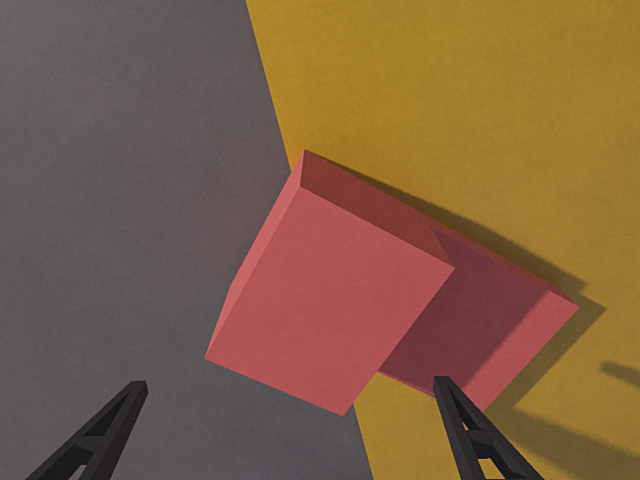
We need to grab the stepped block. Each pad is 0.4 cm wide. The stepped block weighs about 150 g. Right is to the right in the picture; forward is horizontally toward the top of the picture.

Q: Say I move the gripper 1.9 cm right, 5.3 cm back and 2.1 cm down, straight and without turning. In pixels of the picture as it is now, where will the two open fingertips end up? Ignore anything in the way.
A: (246, 460) and (458, 457)

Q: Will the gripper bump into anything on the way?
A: No.

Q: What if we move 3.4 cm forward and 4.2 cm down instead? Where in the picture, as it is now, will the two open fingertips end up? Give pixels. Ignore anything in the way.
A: (176, 210) and (412, 207)
